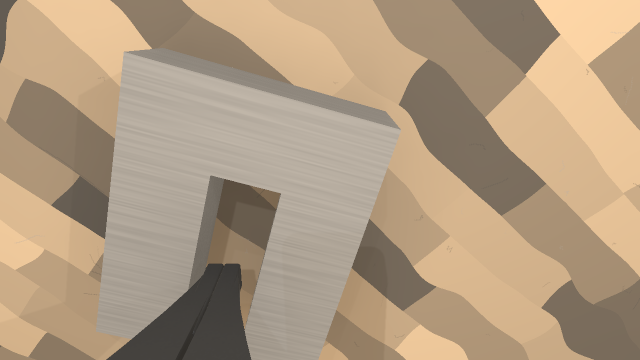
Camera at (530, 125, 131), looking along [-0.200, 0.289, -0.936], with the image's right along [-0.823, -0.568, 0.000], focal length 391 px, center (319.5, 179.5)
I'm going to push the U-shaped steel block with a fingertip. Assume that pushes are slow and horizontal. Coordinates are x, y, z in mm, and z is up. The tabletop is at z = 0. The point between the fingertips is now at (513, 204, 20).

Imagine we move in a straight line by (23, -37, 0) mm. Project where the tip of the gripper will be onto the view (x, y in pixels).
(219, 147)

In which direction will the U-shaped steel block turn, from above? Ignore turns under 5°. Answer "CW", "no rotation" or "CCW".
no rotation

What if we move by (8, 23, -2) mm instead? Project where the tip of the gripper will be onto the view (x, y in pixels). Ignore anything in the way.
(173, 305)

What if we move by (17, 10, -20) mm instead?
(184, 240)

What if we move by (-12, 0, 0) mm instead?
(255, 292)

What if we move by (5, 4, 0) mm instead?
(206, 275)
